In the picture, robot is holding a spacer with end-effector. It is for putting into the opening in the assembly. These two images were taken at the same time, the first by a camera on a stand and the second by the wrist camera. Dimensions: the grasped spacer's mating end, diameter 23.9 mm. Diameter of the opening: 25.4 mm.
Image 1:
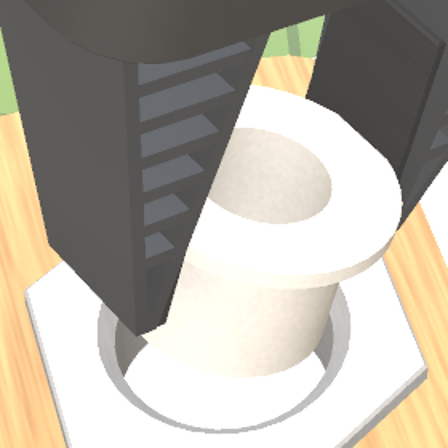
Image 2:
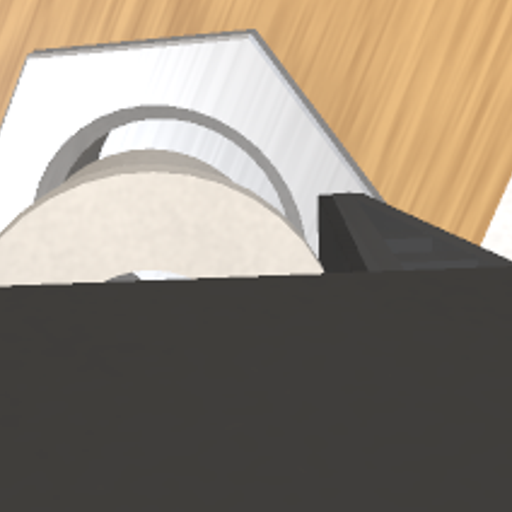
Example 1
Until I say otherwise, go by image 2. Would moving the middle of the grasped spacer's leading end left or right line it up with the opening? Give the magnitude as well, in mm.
0 mm

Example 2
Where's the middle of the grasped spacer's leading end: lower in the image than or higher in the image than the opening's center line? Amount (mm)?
0 mm

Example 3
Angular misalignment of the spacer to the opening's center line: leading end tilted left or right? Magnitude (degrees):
left, 17°

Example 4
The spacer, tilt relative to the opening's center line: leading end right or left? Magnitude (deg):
left, 17°
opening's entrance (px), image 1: (224, 326)
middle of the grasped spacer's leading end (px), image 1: (222, 302)
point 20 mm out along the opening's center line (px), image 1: (222, 218)
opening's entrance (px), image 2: (164, 247)
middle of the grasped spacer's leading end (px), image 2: (147, 269)
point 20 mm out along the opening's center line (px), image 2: (98, 340)
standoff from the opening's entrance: 5 mm
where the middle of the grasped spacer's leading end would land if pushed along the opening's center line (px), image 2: (161, 248)
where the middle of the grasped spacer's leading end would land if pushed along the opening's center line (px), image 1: (223, 328)

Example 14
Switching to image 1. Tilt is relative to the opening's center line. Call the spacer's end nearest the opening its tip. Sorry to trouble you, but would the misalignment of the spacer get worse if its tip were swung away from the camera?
No

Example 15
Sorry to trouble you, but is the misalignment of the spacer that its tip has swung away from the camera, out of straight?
No
